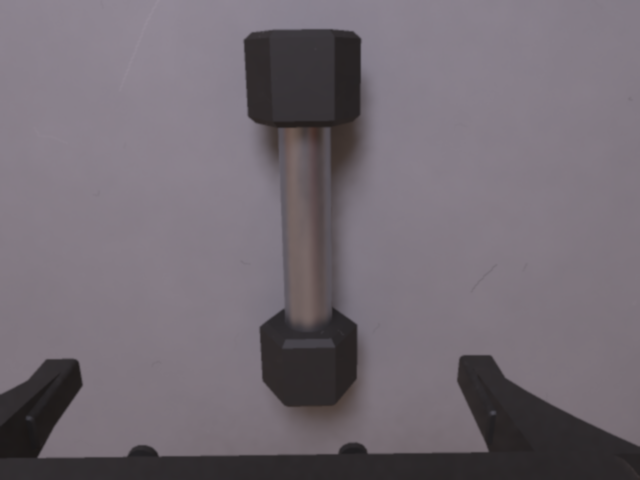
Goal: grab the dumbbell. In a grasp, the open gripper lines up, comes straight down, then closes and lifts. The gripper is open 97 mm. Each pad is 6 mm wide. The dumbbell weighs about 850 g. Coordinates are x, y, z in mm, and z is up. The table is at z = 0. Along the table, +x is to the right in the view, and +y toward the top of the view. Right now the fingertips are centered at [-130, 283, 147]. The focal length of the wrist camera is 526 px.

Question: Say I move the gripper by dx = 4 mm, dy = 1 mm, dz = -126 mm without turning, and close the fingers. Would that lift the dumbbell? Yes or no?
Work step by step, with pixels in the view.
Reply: Open fingertips: [195, 224] and [396, 223]
Their height above the table: 21 mm
Way in: clear.
The fingers overlap it by 13 mm from their tips.
Width at the pads: 23 mm
Once gripped, the pads press on it head-on.
Weight: about 850 g
Center of mass: [306, 227], 2 mm horizontally from the middle of where it's gripped
The pads can hold that.
Answer: Yes

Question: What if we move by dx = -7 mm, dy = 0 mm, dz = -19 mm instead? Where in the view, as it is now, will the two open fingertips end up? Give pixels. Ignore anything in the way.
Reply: [85, 336] and [417, 333]

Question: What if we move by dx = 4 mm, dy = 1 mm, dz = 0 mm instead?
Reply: [95, 369] and [471, 366]

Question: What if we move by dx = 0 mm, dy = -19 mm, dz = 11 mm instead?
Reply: [74, 461] and [462, 456]
